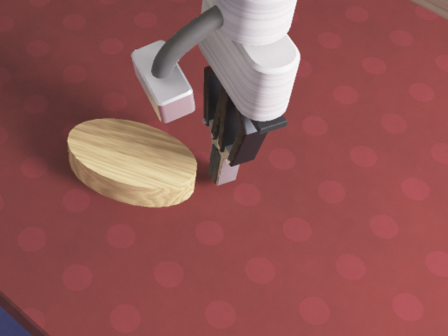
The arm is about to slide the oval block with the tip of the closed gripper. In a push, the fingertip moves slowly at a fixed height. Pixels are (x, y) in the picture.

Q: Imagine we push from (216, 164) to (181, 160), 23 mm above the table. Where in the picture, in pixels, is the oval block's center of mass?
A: (131, 162)

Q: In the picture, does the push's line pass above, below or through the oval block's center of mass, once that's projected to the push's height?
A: Through it

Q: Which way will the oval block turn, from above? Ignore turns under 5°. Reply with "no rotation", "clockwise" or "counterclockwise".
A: no rotation
